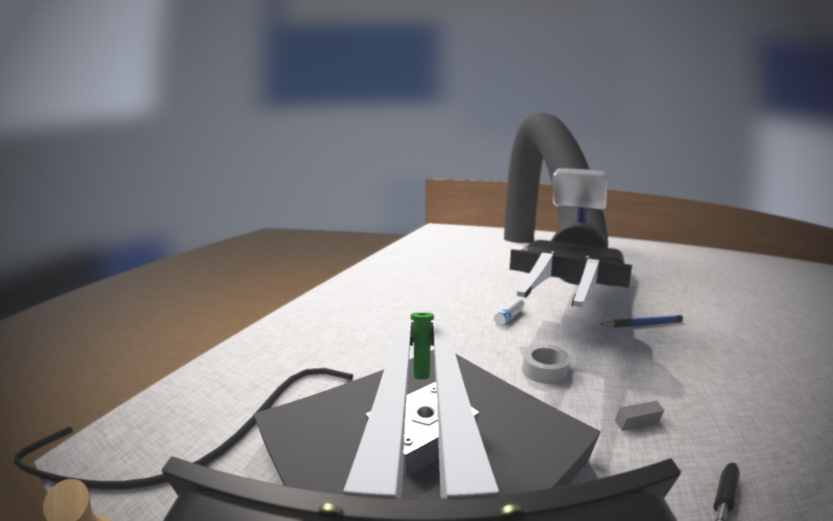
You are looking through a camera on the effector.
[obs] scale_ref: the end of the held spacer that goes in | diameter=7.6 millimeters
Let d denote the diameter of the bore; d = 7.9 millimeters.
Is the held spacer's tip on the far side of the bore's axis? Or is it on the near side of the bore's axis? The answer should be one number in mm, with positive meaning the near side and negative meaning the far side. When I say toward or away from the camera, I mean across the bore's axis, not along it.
2.7
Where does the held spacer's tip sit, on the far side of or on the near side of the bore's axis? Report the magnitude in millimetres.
Near side, 2.7 mm
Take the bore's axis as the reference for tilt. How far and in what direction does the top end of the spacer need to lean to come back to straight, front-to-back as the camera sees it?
13° toward the camera
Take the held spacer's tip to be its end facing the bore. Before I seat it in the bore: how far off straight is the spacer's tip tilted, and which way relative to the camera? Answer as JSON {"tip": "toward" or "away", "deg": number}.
{"tip": "toward", "deg": 13}
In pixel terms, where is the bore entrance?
(425, 411)
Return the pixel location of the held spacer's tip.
(421, 376)
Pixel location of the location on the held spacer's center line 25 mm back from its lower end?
(422, 323)
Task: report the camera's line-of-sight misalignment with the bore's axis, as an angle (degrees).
48 deg
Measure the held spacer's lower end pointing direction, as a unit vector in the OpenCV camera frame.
[-0.01, 1.00, 0.05]
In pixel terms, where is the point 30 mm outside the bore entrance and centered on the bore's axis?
(426, 362)
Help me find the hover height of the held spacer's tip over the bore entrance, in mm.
24.1 mm
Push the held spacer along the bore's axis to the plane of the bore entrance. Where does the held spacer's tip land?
(421, 415)
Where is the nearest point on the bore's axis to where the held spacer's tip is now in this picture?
(426, 373)
